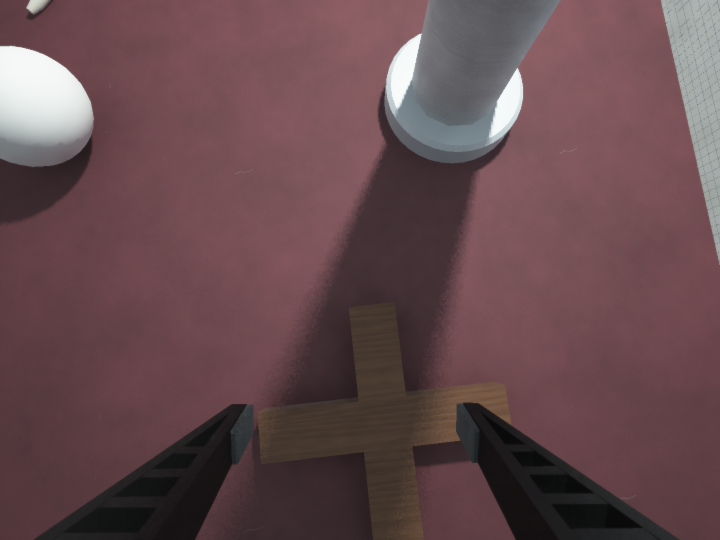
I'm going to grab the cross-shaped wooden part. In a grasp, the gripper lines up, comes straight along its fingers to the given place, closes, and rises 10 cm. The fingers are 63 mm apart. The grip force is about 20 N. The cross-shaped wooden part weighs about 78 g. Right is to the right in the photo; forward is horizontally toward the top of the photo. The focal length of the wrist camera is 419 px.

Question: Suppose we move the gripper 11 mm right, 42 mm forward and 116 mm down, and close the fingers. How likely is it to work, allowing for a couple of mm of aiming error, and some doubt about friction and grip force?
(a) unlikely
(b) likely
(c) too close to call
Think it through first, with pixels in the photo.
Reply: Open fingertips: [321, 310] and [425, 310]
Their height above the table: 14 mm
Way in: clear.
The fingers overlap it by 7 mm from their tips.
Width at the pads: 27 mm
Once gripped, the pads press on it head-on.
Weight: about 78 g
Center of mass: [384, 420]
The pads can hold that.
Answer: b

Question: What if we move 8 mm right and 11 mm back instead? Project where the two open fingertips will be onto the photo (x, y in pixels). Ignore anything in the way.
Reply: [278, 456] and [483, 455]

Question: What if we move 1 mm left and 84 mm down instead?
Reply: [290, 388] and [414, 388]

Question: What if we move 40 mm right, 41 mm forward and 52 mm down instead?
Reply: [373, 301] and [512, 301]

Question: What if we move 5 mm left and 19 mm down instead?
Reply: [253, 408] and [430, 407]

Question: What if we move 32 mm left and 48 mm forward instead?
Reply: [162, 265] and [353, 264]

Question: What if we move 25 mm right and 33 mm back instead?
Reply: [333, 534] and [543, 532]

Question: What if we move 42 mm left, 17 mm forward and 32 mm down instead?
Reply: [167, 358] and [328, 357]
